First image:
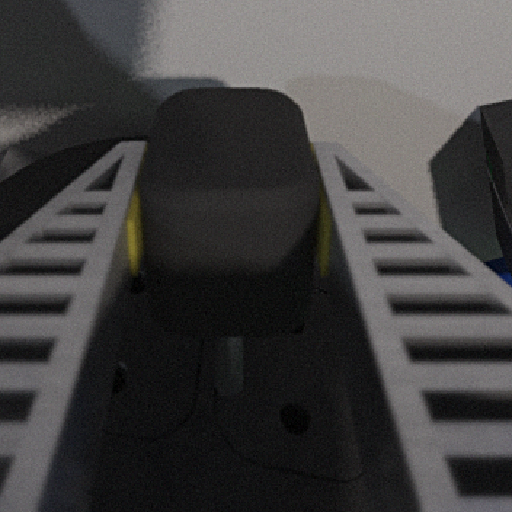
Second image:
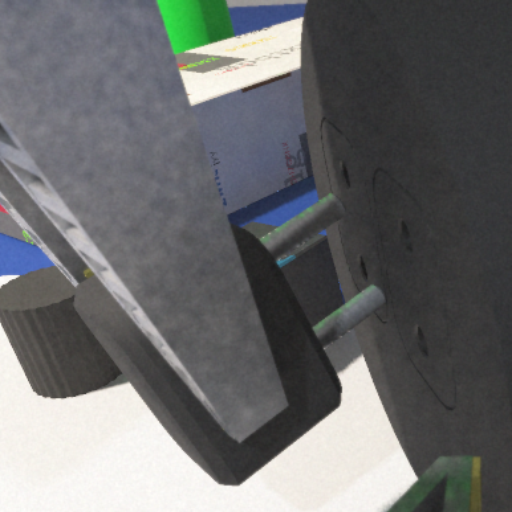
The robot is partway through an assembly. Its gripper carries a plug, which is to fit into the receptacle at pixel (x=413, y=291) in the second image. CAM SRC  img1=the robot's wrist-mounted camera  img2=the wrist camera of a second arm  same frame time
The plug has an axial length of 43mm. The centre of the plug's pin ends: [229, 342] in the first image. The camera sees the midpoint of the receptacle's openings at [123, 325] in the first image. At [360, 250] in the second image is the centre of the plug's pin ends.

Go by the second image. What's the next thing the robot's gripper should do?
Tilt the plug's rear end 18.8° toward the top of the picture and 10.5° away from the viewer, pivoting on its leading end. Move the plug 8.9 mm toward the bottom of the picture and 16.8 mm toward the viewer. Then guide it straight in.
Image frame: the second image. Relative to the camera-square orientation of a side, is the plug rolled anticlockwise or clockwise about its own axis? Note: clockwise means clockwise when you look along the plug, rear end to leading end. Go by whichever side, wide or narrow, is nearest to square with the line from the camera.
clockwise
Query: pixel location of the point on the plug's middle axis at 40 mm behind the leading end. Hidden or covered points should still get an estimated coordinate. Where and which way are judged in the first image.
[229, 147]
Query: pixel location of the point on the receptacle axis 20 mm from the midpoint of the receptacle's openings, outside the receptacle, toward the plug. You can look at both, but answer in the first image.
[148, 257]
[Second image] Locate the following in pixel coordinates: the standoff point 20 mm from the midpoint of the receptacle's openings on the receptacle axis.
[290, 326]
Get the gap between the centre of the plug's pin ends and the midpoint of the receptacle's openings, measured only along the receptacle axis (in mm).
2.9 mm
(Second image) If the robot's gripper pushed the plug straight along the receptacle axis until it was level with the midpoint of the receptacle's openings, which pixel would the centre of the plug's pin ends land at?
[375, 246]
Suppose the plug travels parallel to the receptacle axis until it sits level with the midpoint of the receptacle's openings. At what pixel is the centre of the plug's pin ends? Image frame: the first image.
[224, 351]
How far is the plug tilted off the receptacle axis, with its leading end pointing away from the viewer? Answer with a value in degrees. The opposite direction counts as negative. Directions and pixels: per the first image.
-8.0
